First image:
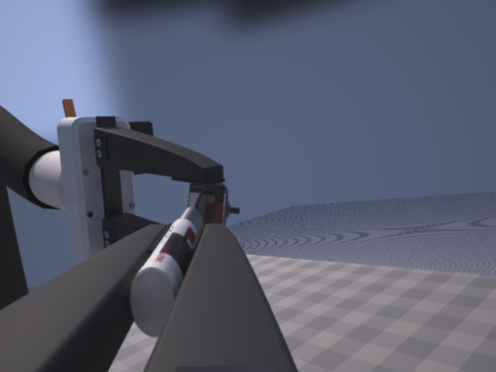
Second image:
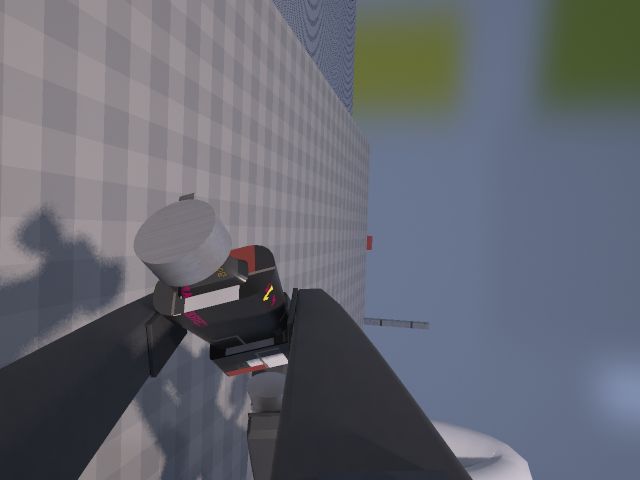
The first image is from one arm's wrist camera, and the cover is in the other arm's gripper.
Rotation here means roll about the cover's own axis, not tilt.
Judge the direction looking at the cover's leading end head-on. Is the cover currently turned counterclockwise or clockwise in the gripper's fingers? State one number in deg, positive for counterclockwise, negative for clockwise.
-5.3
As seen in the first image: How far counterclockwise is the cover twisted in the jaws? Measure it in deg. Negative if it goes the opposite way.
-5.3
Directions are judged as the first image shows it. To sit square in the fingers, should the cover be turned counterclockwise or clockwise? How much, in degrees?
Counterclockwise, 5.3°
